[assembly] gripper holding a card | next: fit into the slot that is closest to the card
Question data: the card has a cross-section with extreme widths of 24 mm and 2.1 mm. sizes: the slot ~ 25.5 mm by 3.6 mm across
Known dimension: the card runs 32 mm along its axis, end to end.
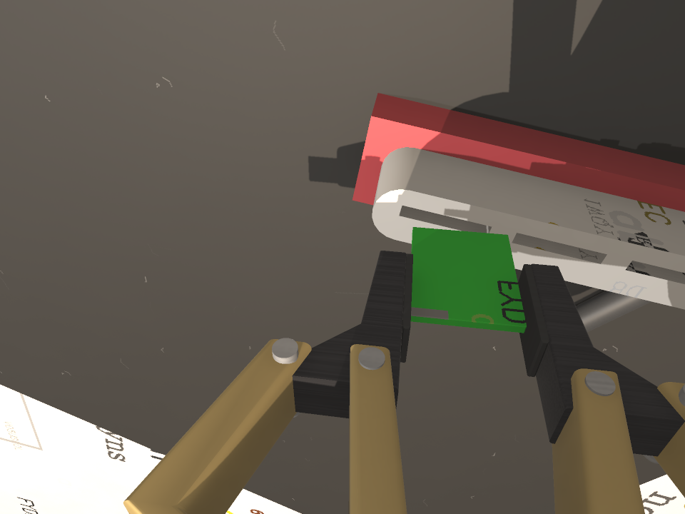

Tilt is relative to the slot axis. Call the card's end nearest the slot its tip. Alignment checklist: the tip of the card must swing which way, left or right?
right

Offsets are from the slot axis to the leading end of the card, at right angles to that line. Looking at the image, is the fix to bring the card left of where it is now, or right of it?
The fix is to bring it left.

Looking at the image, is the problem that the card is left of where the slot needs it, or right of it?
It's right of it.

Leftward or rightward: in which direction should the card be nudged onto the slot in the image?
Leftward

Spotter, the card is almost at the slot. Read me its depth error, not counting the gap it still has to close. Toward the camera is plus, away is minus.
+3.2 mm

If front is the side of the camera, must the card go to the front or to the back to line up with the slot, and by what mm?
To the back, 3.2 mm.

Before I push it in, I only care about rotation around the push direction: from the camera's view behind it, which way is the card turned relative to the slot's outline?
Counterclockwise

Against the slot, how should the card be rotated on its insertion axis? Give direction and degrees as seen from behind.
Clockwise 10°
